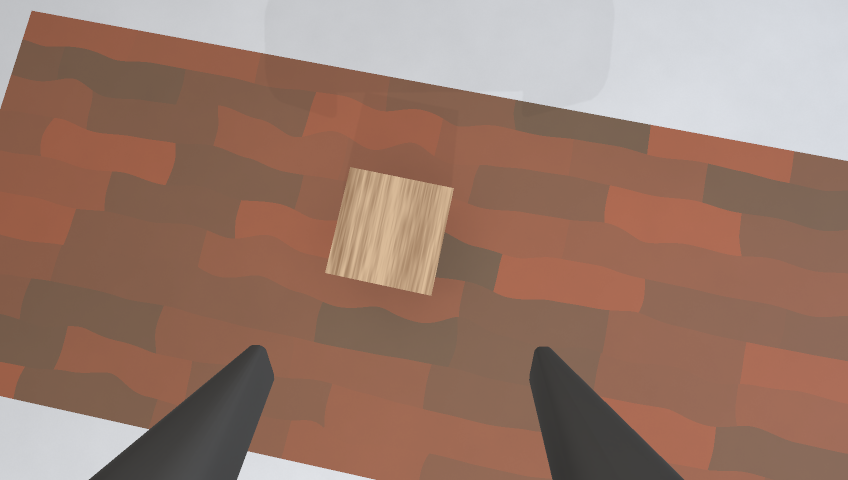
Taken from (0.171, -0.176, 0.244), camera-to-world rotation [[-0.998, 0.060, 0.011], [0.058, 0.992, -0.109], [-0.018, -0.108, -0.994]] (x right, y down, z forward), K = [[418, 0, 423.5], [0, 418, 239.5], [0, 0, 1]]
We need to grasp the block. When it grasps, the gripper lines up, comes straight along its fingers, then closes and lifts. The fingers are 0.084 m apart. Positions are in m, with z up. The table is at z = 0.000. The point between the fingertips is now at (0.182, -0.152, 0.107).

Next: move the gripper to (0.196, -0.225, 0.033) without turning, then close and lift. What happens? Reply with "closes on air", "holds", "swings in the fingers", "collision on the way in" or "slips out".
holds

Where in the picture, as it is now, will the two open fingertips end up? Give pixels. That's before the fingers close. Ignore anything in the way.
(295, 192) and (458, 192)
